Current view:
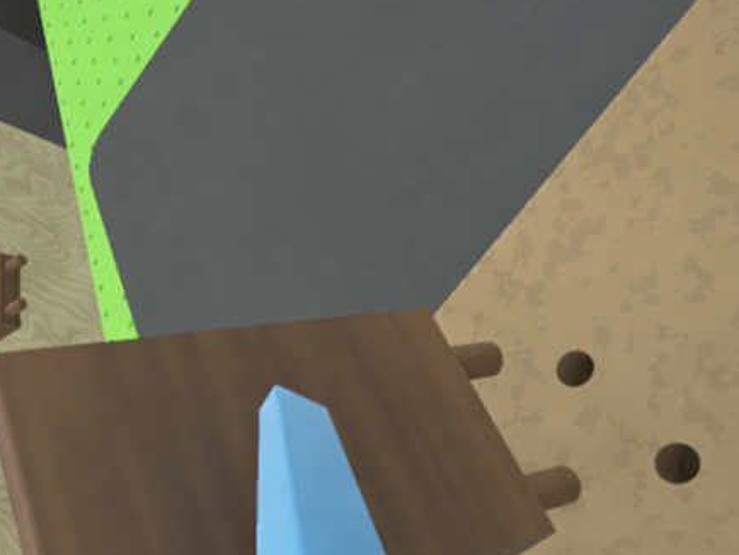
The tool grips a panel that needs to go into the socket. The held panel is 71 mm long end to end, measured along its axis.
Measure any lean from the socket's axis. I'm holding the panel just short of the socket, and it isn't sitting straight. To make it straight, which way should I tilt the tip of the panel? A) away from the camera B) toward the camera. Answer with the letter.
A

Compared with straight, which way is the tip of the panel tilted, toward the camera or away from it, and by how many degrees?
Toward the camera, 14.0°

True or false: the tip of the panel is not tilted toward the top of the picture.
False

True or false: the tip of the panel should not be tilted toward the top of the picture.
True

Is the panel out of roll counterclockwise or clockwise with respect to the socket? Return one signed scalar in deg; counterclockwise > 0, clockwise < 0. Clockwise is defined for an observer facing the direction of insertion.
-14.0

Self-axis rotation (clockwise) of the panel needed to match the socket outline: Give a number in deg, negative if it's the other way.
-14.0

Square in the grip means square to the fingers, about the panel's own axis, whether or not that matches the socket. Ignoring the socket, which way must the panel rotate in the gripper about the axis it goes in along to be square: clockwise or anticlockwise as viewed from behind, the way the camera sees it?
anticlockwise

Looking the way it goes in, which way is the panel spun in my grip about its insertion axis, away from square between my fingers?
Clockwise

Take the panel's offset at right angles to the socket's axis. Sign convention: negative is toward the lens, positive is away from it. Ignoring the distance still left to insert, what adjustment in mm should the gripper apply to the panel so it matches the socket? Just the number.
-5.6

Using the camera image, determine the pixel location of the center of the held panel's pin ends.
x=528, y=418

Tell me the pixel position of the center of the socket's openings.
x=623, y=413

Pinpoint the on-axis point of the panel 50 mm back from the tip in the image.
x=210, y=485

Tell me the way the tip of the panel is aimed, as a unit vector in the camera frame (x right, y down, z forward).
[0.89, -0.15, 0.44]

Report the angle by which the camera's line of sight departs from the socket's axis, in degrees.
19.6°

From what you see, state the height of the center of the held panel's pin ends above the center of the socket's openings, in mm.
18.2 mm

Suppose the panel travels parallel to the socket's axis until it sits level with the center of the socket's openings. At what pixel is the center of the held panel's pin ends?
x=578, y=430

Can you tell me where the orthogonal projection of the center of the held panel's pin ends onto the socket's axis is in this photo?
x=576, y=398
